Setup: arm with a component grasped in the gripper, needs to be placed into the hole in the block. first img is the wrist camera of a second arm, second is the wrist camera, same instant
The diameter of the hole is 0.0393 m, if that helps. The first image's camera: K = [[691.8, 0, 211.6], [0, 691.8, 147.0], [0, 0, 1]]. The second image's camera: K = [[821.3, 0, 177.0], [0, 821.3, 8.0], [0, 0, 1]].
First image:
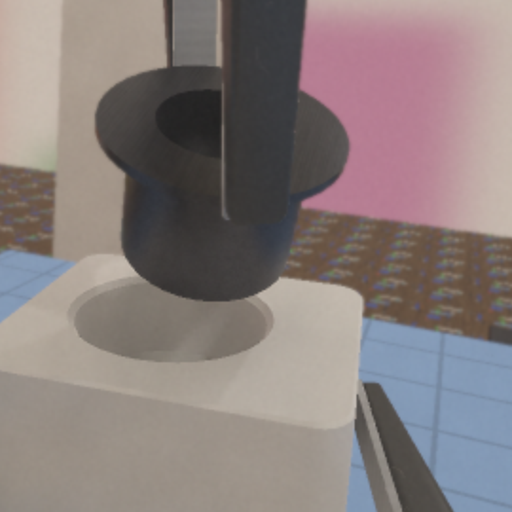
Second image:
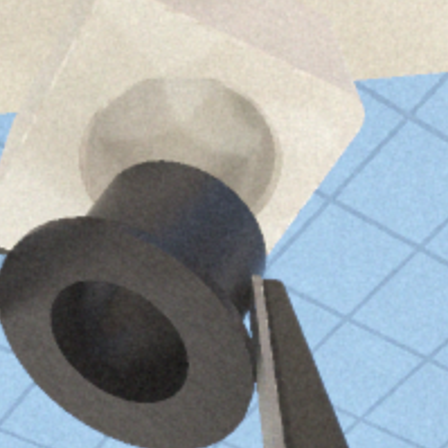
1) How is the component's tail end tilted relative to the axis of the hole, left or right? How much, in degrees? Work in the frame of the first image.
4 degrees right
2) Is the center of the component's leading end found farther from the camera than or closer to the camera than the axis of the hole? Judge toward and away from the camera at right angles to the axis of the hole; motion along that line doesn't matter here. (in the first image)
Farther
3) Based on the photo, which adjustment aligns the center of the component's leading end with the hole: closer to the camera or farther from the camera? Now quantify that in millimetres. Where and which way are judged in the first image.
1.5 mm closer
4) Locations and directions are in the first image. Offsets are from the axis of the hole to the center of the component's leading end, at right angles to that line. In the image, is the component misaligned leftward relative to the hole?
No
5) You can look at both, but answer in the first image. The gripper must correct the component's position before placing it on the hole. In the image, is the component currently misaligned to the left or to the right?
To the right
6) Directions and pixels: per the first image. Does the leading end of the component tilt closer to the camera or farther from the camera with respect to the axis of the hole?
Farther
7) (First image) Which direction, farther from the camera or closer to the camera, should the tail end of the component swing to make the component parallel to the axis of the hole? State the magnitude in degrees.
21 degrees farther
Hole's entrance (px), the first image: (171, 312)
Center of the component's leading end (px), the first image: (205, 240)
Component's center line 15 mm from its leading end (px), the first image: (214, 180)
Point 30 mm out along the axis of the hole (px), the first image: (177, 169)
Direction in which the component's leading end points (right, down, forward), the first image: [-0.12, 0.84, 0.53]
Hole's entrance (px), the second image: (180, 163)
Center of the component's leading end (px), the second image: (180, 237)
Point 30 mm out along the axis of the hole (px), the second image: (180, 266)
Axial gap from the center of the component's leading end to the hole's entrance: 15.1 mm
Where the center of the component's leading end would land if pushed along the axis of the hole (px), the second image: (180, 188)
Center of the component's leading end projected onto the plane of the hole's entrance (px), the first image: (201, 310)
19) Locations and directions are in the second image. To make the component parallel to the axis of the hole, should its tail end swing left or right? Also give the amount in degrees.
22 degrees right
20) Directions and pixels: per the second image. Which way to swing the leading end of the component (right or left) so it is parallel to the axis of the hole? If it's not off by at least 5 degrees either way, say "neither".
Left
